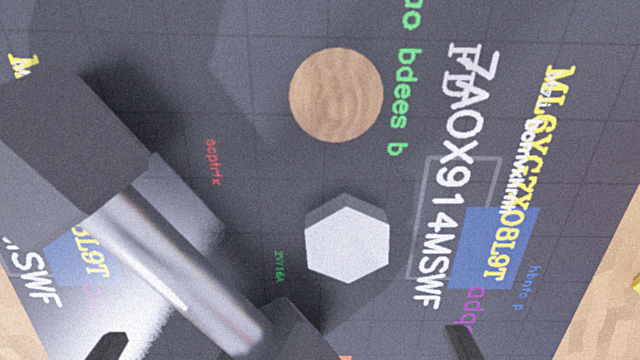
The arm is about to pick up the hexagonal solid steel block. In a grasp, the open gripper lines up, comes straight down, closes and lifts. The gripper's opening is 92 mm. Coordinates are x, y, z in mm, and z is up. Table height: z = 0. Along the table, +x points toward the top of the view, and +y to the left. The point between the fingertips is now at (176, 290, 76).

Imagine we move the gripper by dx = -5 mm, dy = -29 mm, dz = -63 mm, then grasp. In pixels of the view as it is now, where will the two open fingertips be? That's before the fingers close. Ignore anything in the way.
(260, 226) and (456, 223)

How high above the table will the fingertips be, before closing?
13 mm

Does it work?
No

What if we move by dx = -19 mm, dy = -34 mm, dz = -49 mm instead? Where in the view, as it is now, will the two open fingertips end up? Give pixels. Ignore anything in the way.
(268, 271) and (473, 267)
